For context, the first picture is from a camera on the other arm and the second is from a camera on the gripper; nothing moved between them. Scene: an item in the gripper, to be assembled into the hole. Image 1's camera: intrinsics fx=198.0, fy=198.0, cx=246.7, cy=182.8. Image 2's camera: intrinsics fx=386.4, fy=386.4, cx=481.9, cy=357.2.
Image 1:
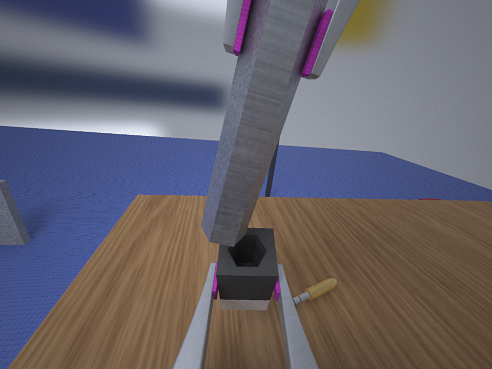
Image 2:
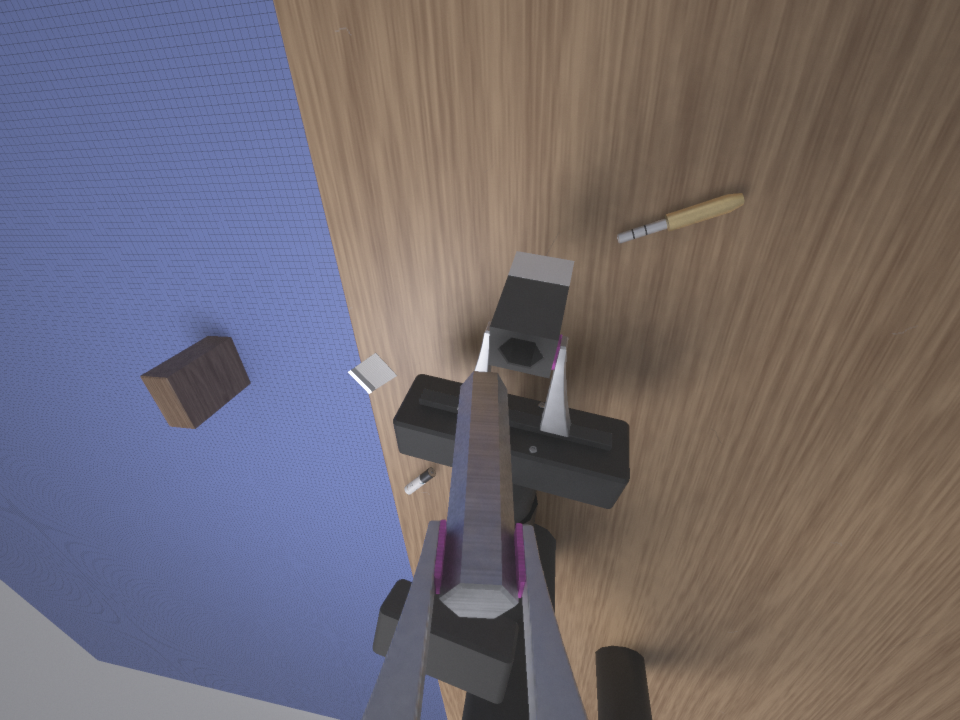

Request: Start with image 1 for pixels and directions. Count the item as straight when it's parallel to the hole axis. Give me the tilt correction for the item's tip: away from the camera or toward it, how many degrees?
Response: Away from the camera, 16.0°
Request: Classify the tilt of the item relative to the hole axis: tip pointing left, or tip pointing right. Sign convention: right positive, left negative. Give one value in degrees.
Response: -14.1
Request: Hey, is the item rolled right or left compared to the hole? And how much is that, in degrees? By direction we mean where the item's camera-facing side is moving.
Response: 1.1° left
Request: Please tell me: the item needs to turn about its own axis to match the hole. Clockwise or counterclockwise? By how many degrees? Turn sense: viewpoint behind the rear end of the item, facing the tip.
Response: 1.1° counterclockwise
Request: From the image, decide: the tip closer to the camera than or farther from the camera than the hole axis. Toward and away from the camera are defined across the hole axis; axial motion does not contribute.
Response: closer
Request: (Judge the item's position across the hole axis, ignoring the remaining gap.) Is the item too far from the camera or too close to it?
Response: Too close to the camera, by 2.3 mm.
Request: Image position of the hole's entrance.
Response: (247, 249)
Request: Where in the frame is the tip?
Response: (222, 231)
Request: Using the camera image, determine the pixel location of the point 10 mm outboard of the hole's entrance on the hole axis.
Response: (248, 240)
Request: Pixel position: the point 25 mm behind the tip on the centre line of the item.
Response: (235, 187)
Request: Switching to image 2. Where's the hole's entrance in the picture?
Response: (520, 353)
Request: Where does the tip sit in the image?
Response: (484, 386)
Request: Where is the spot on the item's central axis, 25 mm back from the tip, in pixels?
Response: (483, 424)
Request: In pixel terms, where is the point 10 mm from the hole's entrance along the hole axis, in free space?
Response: (516, 369)
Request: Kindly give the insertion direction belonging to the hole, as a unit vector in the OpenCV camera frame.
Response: [0.26, -0.75, 0.61]
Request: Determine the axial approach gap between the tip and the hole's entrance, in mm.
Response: 22.0
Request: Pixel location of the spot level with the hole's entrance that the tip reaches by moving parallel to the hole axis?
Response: (495, 351)
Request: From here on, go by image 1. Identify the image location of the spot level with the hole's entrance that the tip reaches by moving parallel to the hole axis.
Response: (224, 253)
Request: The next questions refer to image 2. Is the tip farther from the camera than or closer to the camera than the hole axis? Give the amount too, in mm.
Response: 4.4 mm farther
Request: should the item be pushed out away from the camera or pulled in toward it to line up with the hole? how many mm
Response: pulled in toward the camera, 4.4 mm
